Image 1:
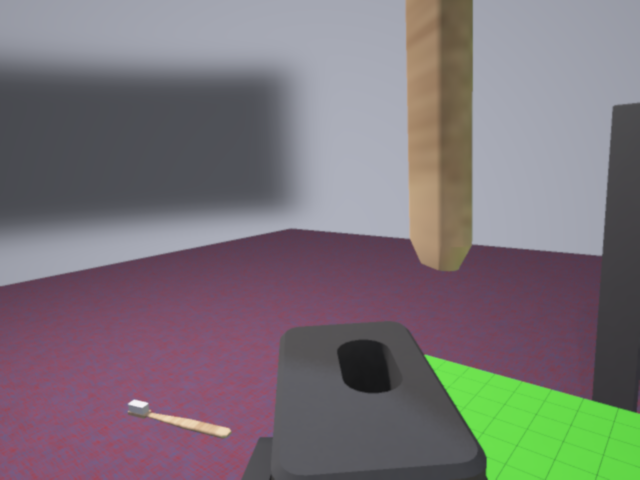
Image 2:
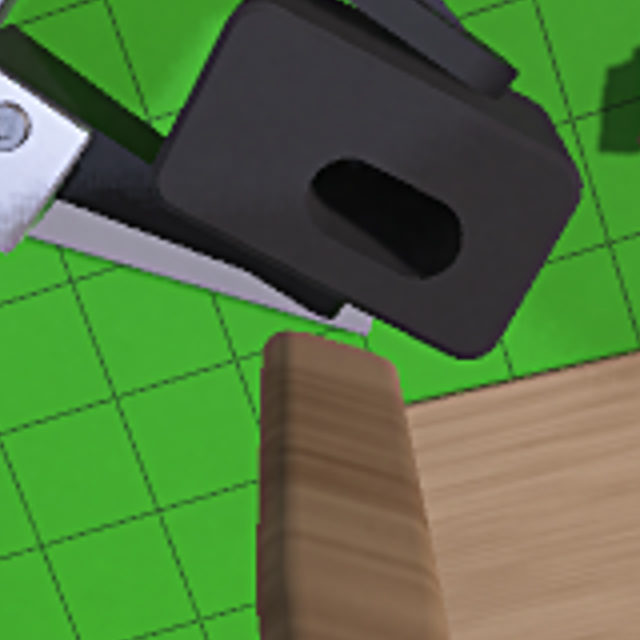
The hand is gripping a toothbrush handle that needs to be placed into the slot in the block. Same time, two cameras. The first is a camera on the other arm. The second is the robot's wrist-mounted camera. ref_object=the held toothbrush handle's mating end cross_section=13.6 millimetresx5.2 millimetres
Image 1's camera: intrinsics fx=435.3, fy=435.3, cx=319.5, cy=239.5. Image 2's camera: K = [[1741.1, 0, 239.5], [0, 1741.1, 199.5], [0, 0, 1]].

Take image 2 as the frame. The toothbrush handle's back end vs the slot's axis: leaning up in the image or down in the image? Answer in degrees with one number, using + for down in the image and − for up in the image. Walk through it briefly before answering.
Leading end at (329, 354)
50 mm back along its center line: (349, 588)
If it were straight, that would be at (305, 568)
The difference has a component of 19.3 px down in the image
At about 13.22 px/mm, that's 19.3 / 13.22 = 1.5 mm
Its back end leans asin(1.5 / 50) = 2° that way, so its leading end points up in the image
Final answer: 2
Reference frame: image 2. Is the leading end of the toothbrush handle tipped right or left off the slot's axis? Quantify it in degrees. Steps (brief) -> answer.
Leading end at (329, 354)
50 mm back along its center line: (349, 588)
If it were straight, that would be at (305, 568)
The difference has a component of 44.4 px right
At about 14.23 px/mm, that's 44.4 / 14.23 = 3.1 mm
Its back end leans asin(3.1 / 50) = 4° that way, so its leading end points left
Final answer: Left, 4°
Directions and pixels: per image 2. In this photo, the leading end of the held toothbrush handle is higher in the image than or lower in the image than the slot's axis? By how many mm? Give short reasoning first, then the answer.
Leading end at (329, 354), slot at (384, 219)
Gap along the axis ≈ 15.7 mm
Pushed straight in, it lands at (333, 310)
Its miss has a component of 92.5 px down in the image
Scale that way ≈ 9.12 px/mm
Offset = 92.5 / 9.12 = 10.1 mm
Final answer: Lower, 10.1 mm
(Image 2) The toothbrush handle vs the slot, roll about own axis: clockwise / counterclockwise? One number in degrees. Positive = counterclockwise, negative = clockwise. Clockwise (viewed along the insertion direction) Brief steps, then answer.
Across its leading end, its midline runs from (289, 343) to (368, 365)
Matched to the slot, that would run from (292, 336) to (365, 372)
So it's rolled about 10° counterclockwise
Final answer: 10
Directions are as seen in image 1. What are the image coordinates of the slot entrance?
(367, 363)
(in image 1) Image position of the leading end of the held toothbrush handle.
(438, 265)
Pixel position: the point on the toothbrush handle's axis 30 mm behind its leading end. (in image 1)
(437, 62)
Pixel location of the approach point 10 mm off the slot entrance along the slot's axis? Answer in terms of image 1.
(366, 304)
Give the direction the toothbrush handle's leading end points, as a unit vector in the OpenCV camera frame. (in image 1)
[0.05, 0.99, 0.15]
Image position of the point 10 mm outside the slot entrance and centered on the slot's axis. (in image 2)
(384, 241)
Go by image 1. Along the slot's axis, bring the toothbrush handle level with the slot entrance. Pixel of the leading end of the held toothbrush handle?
(437, 358)
